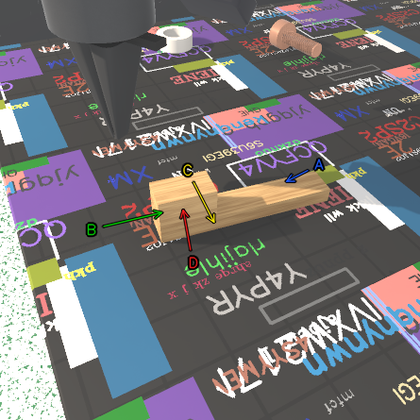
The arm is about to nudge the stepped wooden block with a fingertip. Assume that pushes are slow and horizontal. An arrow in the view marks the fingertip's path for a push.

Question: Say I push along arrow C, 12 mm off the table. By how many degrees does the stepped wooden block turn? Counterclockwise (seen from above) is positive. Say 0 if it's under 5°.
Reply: 27
